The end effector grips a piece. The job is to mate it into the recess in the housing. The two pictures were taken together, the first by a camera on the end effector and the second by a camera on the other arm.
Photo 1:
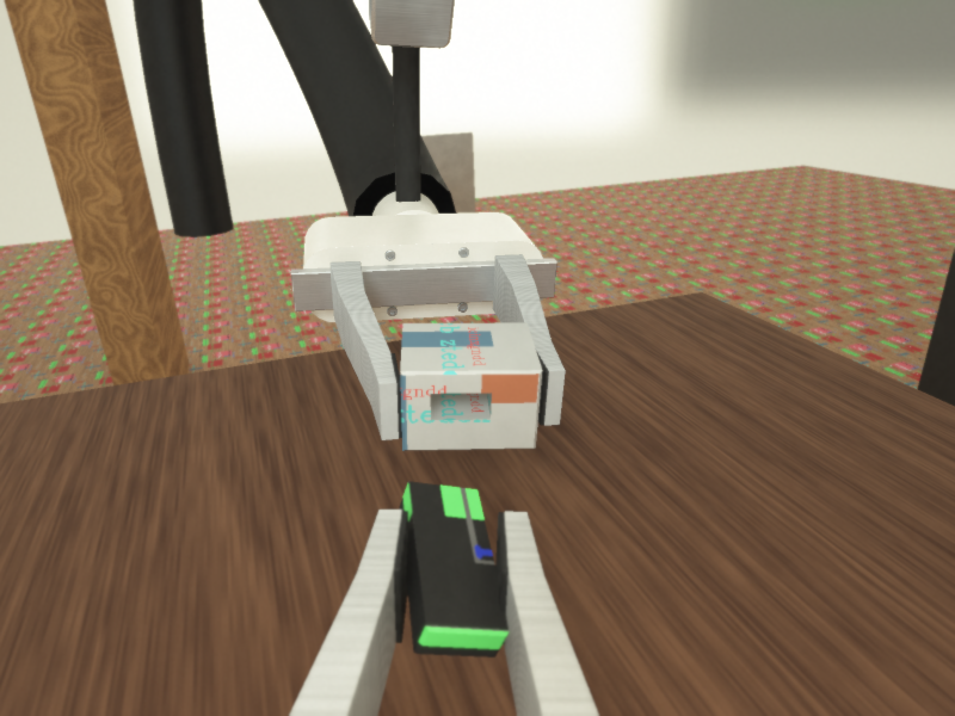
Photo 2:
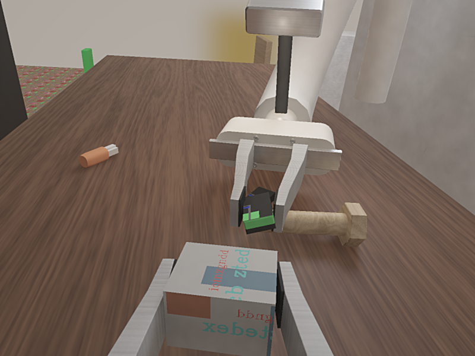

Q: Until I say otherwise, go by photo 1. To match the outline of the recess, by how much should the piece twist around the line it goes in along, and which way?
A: Anticlockwise, 16°.
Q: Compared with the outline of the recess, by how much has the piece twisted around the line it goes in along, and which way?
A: Clockwise, 16°.
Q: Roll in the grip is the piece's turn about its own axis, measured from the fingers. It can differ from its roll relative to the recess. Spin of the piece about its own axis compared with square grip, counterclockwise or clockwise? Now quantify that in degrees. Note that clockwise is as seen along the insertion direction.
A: clockwise, 17°
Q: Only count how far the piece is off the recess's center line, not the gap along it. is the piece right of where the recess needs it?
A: no
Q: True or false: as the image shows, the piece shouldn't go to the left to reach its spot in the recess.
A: True
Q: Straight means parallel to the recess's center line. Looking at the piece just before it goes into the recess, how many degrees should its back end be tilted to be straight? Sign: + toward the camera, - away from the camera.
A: +6°
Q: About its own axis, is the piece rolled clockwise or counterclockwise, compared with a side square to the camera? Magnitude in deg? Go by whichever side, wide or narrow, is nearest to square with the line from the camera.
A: clockwise, 23°
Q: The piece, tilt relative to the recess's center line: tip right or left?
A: left
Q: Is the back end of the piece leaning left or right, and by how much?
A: Right, 5°
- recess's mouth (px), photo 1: [461, 406]
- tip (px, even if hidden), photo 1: [438, 496]
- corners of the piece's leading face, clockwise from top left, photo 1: [410, 481], [472, 489], [464, 509], [402, 502]
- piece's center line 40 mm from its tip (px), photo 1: [459, 628]
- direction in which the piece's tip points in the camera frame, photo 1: [-0.16, -0.57, 0.81]
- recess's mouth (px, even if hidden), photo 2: [237, 267]
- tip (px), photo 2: [259, 225]
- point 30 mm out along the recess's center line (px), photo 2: [243, 235]
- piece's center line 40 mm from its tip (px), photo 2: [257, 202]
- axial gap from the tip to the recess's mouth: 43.7 mm
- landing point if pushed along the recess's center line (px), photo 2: [253, 269]
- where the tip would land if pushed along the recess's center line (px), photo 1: [435, 408]
